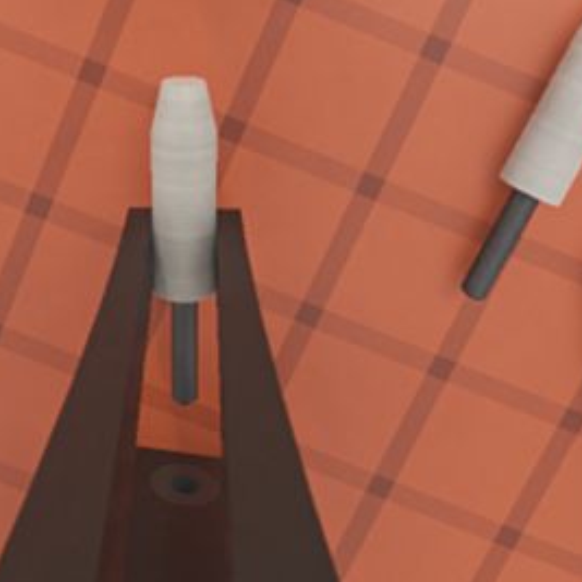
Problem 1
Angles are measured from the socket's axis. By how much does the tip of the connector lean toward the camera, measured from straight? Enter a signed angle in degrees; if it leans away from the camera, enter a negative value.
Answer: -3°
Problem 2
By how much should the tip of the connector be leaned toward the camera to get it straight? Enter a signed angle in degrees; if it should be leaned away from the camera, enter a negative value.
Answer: 3°
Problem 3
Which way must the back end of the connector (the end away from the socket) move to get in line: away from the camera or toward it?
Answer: Away from the camera
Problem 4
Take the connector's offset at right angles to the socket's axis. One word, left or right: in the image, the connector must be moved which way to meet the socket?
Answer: right
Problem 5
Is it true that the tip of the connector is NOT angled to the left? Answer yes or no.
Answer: yes
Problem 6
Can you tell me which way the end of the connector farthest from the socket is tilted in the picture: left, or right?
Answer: Left
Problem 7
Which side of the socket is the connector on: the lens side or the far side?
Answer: the far side
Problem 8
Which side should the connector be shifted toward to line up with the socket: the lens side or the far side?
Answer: the lens side
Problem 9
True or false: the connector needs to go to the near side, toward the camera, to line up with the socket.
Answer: True
